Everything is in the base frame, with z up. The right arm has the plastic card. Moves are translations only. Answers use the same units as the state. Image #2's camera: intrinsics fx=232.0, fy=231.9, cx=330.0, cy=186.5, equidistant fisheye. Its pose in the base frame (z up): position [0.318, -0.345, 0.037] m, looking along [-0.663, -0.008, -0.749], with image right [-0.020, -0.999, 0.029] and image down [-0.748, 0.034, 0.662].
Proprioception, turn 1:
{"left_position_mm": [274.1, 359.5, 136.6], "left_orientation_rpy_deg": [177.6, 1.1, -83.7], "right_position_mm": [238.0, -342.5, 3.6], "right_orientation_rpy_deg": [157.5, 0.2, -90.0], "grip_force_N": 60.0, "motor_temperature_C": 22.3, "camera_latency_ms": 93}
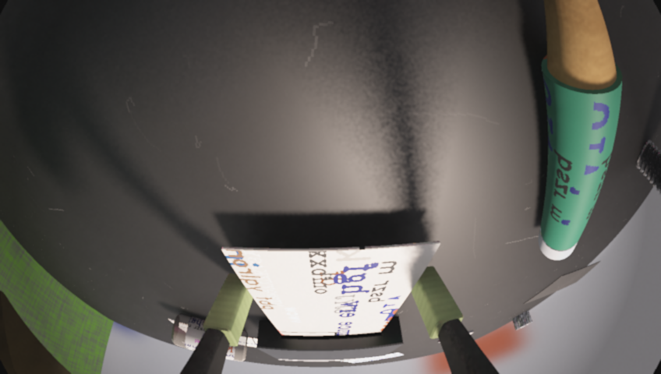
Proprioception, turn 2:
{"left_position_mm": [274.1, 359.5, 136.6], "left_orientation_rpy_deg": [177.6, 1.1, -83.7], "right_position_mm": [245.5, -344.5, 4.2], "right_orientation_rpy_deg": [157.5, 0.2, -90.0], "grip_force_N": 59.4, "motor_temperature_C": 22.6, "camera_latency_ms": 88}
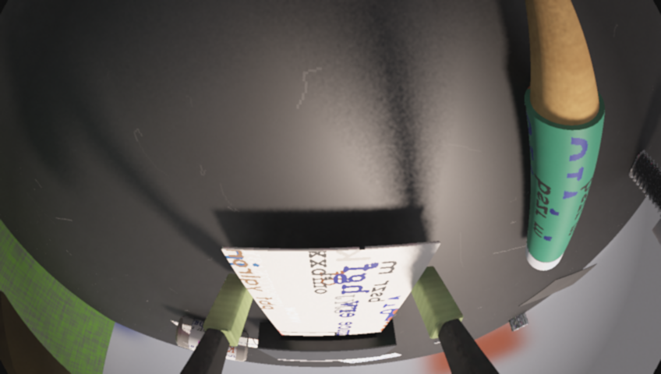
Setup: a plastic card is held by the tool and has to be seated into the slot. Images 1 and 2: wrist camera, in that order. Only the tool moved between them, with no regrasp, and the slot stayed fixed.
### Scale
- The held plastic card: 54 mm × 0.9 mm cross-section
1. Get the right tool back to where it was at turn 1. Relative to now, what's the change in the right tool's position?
[-7.5, 2.0, -0.6]

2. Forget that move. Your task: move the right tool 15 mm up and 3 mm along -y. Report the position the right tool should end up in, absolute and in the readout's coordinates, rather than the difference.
[245.5, -347.5, 19.2]
